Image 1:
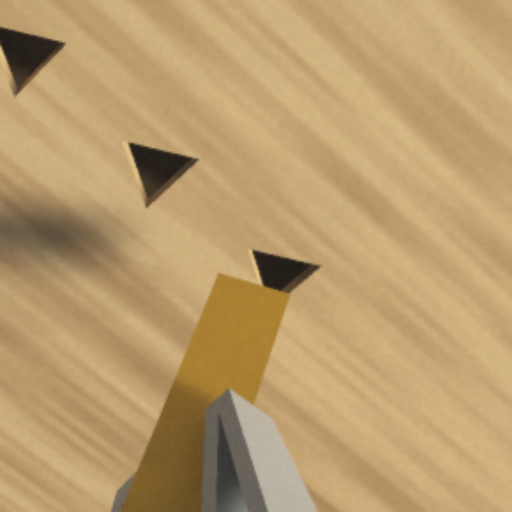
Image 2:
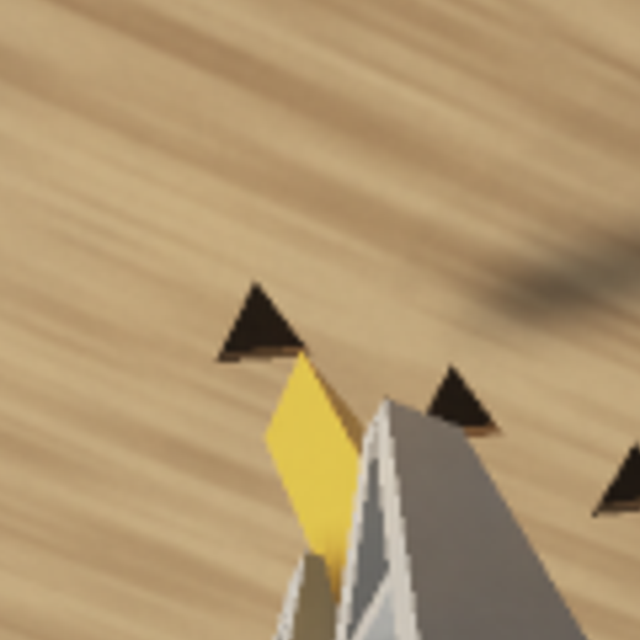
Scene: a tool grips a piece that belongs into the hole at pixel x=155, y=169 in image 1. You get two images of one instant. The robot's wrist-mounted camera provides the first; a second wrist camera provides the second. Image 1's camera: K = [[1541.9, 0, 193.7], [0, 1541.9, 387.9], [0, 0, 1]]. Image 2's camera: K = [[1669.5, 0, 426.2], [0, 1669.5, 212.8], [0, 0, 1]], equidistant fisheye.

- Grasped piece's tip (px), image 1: (250, 298)
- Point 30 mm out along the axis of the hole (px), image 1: (128, 333)
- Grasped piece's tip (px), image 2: (307, 401)
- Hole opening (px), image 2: (454, 414)
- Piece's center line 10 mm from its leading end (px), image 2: (333, 452)
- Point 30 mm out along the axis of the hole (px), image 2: (502, 605)
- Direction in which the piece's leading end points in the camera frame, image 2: [-0.25, -0.26, 0.93]
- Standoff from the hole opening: 9.2 mm
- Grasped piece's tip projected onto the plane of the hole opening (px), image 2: (304, 353)
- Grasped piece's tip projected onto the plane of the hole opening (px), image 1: (253, 251)

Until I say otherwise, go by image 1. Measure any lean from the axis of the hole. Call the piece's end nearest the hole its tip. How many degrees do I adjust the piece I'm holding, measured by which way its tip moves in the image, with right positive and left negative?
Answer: -10°

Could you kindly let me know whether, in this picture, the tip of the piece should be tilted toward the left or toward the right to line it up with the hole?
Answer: The tip should be tilted toward the left.

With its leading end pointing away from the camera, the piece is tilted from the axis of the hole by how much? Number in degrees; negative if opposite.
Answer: -1

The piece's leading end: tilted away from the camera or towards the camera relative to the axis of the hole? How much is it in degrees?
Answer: 1° towards

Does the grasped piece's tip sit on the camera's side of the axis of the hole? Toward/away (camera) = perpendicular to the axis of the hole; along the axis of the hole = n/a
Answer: No

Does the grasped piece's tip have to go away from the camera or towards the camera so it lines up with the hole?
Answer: Towards

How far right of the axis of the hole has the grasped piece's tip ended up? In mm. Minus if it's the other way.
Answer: 10.9

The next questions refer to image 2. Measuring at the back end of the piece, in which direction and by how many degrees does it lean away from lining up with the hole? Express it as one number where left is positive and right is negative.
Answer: -9°
